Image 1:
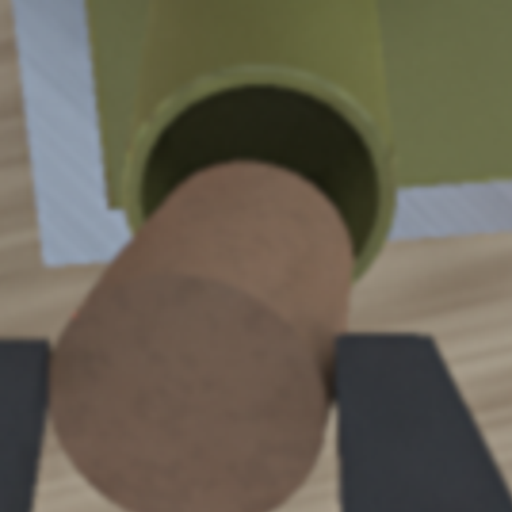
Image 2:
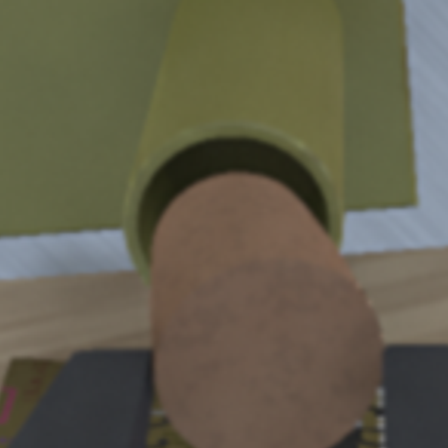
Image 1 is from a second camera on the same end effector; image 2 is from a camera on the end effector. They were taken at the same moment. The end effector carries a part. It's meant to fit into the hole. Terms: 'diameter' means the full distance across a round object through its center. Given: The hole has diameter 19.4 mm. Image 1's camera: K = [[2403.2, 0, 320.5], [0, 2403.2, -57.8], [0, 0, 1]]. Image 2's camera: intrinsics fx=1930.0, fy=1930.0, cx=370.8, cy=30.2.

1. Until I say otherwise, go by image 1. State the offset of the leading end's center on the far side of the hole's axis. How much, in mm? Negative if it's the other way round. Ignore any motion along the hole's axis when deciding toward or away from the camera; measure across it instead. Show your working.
Image 1: leading end at (252, 256), hole at (259, 195)
Image 2: leading end at (234, 250), hole at (233, 226)
Let g be the gap along the axis, d the offset away from image 1's camera, and s the offset to the right in image 1
s ≈ -0.5 mm
In image 1 it looks 4.7 mm out along the axis: 0.4 g + 0.92 d = 4.7
In image 2 it looks 2.2 mm out along the axis: 0.4 g - 0.91 d + 0.1 s = 2.2
Solving: g = 8.7 mm, d = 1.3 mm
Final answer: 1.3
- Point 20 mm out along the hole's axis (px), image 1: (257, 307)
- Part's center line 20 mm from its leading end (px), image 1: (197, 378)
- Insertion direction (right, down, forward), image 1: [-0.02, -0.30, 0.95]
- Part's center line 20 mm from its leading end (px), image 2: (264, 344)
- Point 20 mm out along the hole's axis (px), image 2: (222, 315)
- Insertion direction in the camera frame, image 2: [-0.02, -0.30, 0.95]
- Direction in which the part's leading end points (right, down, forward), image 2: [-0.20, -0.30, 0.93]
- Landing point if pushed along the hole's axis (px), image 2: (238, 214)
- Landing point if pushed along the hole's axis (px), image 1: (253, 210)
